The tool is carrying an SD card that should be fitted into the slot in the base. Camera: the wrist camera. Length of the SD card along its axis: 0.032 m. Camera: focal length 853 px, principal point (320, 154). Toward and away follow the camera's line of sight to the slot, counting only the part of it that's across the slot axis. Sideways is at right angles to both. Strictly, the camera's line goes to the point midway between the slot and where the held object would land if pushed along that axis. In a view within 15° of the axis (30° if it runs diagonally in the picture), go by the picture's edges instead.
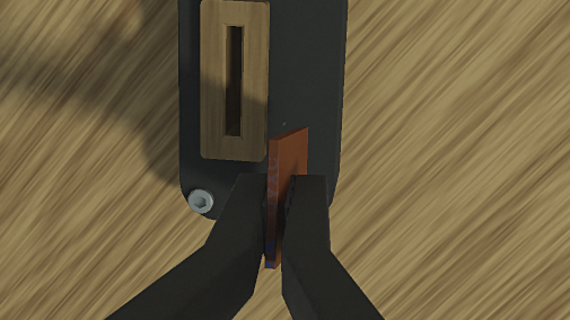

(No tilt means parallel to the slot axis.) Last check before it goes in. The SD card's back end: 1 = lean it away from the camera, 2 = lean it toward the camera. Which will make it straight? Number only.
1
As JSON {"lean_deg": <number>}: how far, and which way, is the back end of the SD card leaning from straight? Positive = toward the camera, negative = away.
{"lean_deg": 8}
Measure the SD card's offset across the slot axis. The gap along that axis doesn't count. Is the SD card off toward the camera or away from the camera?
away from the camera
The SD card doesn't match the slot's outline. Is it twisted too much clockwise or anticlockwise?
anticlockwise
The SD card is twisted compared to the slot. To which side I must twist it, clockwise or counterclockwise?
Clockwise
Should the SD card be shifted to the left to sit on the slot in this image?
Yes
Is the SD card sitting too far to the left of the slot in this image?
No
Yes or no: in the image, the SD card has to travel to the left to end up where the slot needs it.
Yes
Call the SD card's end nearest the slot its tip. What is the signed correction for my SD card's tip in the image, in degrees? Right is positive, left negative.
-8°
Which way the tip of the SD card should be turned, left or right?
It should be turned to the left.
